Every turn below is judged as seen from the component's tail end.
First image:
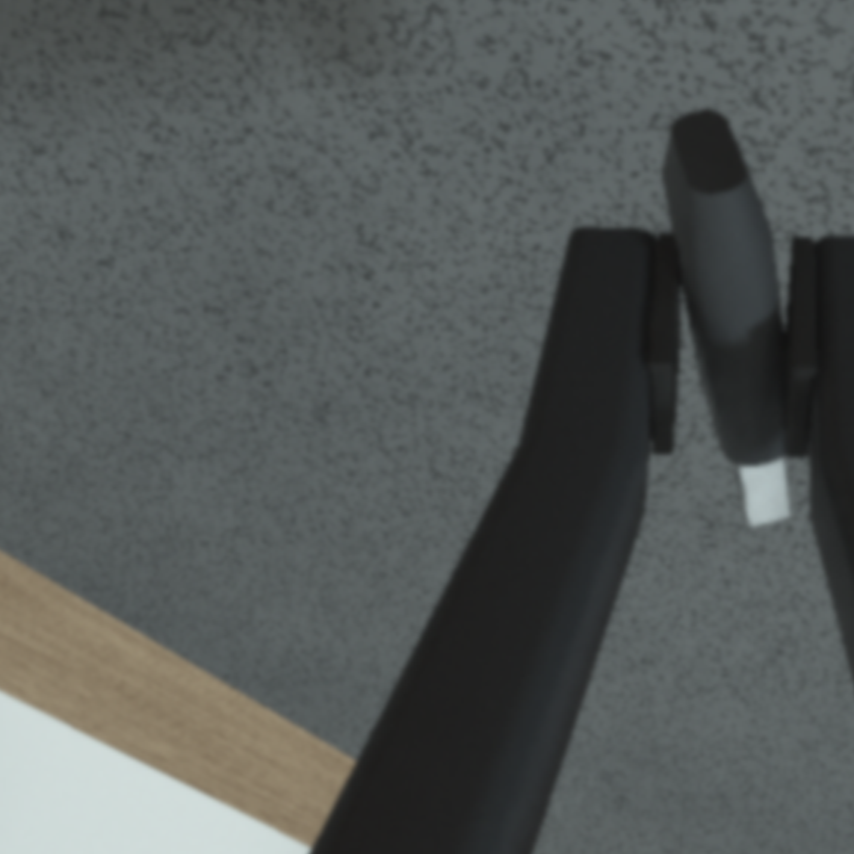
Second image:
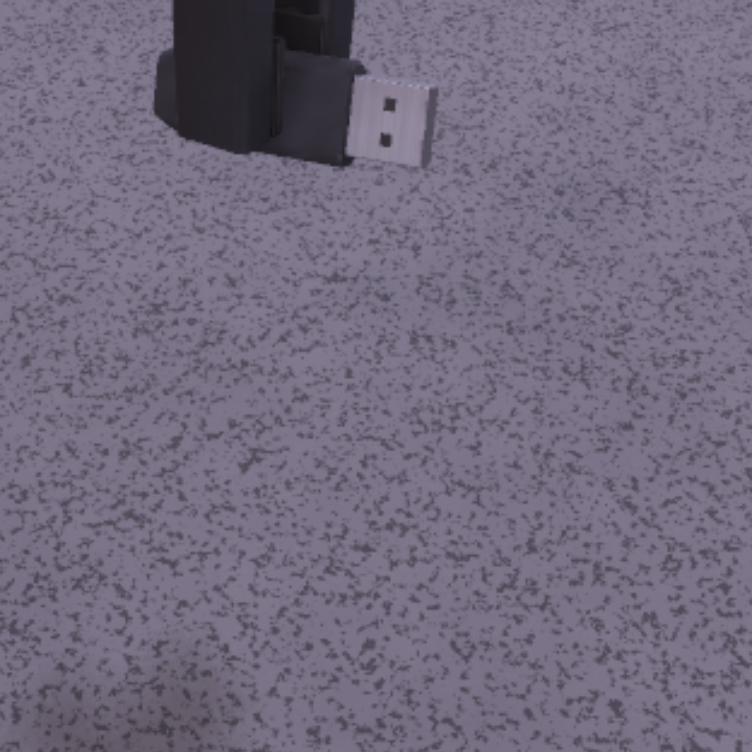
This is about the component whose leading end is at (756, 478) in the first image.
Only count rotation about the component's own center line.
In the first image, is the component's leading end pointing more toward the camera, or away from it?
away

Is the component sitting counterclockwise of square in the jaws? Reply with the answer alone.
yes

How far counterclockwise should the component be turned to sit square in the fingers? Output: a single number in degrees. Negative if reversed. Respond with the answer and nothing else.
-15.0
